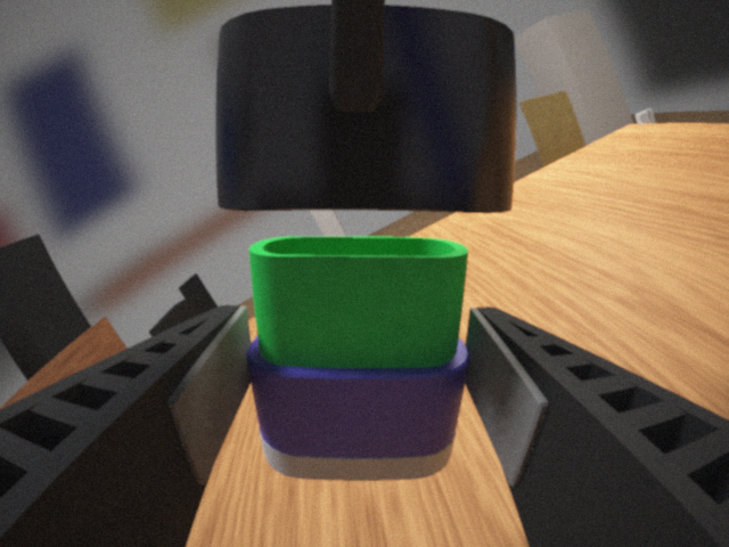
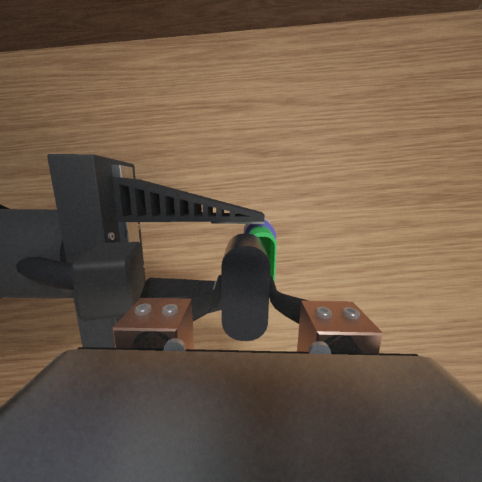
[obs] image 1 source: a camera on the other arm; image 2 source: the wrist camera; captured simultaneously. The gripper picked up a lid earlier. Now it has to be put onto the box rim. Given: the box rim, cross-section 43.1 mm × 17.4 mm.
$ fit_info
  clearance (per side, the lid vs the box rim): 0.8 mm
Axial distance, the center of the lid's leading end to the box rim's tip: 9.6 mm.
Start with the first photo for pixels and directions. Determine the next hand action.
Shift the lid 1.1 mm left and 10.6 mm to the far side. Then slide it straight on.
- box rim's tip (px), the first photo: (358, 245)
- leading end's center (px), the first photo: (365, 201)
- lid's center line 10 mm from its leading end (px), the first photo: (366, 139)
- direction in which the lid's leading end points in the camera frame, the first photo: [-0.01, 0.96, 0.29]
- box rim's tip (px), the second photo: (261, 265)
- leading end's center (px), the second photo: (245, 273)
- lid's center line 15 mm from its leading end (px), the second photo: (245, 283)
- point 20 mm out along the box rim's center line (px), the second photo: (264, 278)
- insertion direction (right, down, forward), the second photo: [0.02, -0.23, 0.97]
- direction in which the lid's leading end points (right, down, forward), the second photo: [0.02, -0.23, 0.97]
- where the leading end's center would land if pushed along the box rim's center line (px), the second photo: (245, 267)
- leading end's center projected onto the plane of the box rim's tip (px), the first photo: (364, 259)
